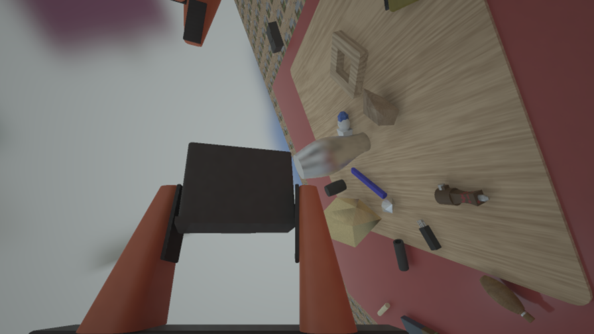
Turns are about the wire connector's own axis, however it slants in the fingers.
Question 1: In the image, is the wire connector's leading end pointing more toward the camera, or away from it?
away
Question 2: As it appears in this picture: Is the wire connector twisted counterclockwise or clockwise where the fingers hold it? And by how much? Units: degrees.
clockwise, 17.9°
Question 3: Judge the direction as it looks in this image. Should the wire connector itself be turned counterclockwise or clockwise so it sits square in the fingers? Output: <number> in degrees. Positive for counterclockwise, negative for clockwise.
17.9
